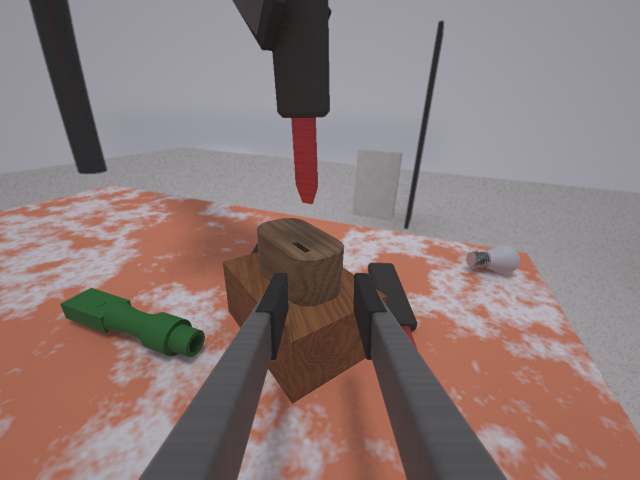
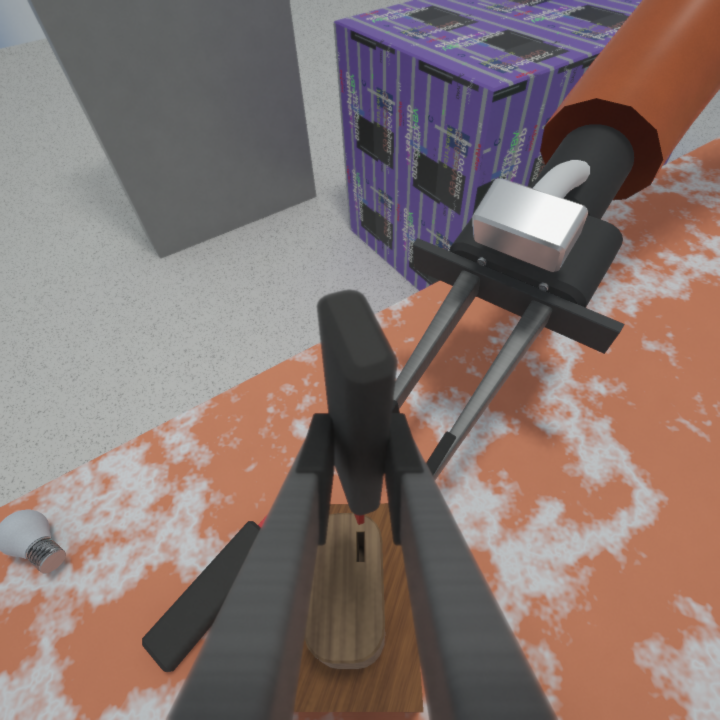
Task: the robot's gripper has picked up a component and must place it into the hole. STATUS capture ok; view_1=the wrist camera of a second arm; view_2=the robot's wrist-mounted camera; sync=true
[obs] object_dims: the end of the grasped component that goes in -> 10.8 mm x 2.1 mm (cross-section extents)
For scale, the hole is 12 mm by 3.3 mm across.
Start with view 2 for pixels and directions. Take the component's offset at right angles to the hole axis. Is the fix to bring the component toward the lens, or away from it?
Toward the lens, 4 mm.

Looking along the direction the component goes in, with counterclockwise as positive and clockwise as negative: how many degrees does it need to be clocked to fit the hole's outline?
-20°

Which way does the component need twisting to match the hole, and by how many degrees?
Clockwise, 20°

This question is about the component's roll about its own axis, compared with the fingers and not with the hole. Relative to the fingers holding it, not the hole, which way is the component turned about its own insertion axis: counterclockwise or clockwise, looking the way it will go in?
Counterclockwise

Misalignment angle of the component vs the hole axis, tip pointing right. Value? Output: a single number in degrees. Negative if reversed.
-3

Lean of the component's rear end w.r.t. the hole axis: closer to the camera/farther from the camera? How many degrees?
closer, 3°

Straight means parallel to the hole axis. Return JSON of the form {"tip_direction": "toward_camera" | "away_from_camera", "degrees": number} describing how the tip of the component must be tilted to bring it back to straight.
{"tip_direction": "toward_camera", "degrees": 3}

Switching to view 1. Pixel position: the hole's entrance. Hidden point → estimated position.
[301, 246]

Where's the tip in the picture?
[307, 203]

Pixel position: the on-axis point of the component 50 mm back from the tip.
[301, 76]

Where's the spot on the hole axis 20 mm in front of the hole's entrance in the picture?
[301, 208]

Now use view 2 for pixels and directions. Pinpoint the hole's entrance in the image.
[360, 546]

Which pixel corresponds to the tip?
[356, 516]

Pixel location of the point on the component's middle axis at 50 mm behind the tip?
[356, 463]

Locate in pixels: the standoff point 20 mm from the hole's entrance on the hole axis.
[358, 531]

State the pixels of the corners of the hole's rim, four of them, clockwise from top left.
[356, 531], [364, 531], [364, 561], [356, 561]

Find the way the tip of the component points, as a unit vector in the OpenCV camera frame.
[0.00, 0.59, 0.81]

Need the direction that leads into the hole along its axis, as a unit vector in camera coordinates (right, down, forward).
[0.05, 0.62, 0.78]

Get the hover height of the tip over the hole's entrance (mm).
24 mm

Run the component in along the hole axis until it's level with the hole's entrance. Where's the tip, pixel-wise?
[359, 536]

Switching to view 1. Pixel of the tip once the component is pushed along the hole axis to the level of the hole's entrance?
[306, 249]

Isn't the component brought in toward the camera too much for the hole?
Yes

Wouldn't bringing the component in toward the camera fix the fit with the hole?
No
